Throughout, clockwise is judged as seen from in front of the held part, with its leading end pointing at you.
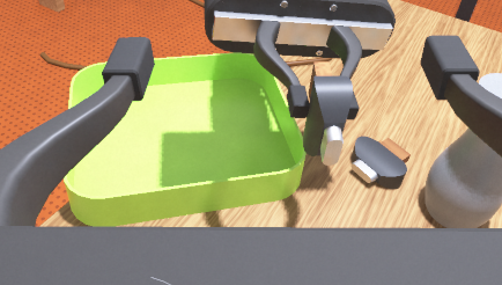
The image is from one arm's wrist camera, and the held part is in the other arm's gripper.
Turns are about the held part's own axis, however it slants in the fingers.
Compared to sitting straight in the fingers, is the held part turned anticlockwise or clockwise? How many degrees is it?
Anticlockwise, 7.1 degrees
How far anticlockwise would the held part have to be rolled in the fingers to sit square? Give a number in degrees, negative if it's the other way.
-7.1
